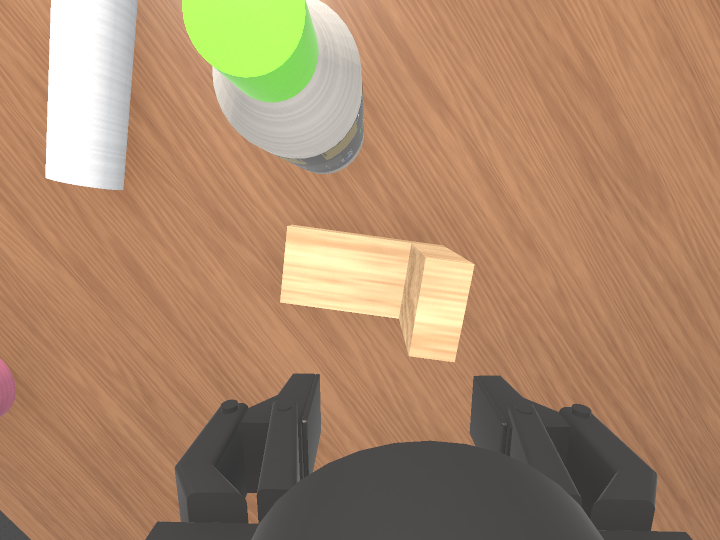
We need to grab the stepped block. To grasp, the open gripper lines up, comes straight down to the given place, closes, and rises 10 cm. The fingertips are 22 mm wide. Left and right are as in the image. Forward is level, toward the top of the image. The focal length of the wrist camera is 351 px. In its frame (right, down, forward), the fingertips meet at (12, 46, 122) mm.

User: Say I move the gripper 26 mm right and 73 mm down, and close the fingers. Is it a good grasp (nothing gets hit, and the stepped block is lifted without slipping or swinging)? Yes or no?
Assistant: Yes

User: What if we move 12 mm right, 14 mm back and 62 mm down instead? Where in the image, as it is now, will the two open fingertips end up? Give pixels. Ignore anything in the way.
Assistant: (358, 360) and (457, 361)

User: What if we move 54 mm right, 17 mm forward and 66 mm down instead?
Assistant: (440, 301) and (541, 302)

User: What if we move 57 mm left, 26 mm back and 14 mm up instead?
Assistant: (142, 498) and (302, 501)

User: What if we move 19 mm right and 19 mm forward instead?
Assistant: (376, 351) and (533, 352)
